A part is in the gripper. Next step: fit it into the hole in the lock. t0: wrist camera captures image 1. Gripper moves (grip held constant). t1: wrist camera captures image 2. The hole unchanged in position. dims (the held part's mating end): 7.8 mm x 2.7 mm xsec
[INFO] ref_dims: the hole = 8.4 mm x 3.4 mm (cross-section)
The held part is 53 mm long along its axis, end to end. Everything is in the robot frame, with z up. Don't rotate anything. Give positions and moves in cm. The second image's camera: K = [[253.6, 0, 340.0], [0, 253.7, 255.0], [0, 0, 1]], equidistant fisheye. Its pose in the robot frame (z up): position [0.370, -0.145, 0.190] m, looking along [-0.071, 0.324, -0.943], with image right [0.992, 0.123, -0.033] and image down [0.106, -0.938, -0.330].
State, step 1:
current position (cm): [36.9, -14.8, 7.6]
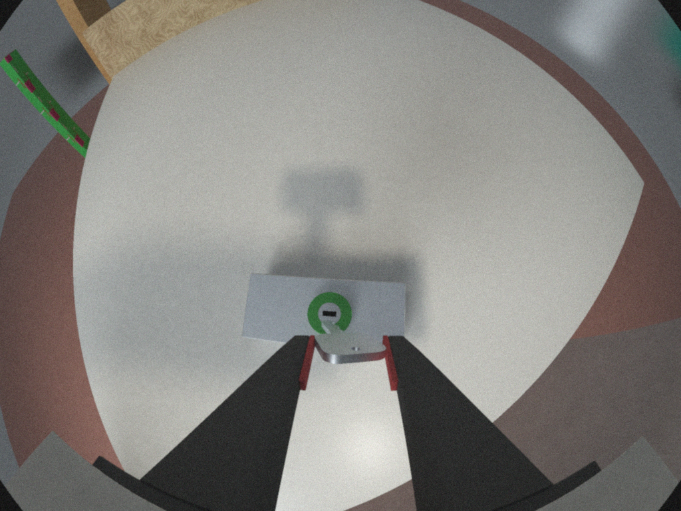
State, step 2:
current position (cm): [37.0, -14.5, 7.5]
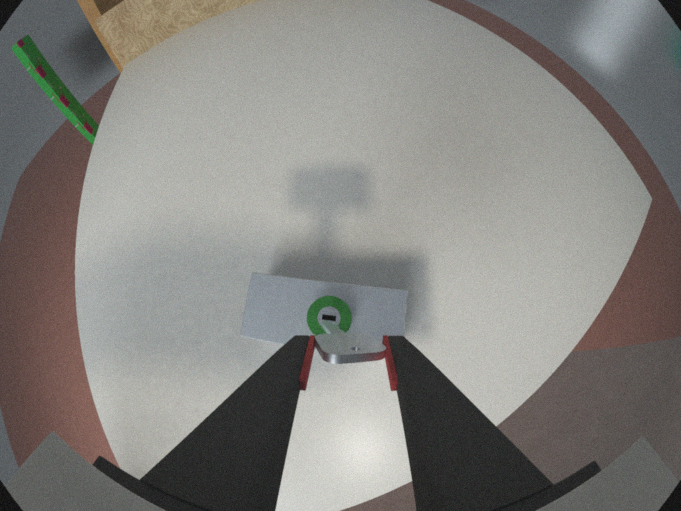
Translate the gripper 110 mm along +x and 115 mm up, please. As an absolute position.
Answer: [48.0, -14.5, 19.0]
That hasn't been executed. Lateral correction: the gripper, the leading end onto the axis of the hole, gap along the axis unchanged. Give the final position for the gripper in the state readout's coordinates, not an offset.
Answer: [37.0, -14.2, 7.5]
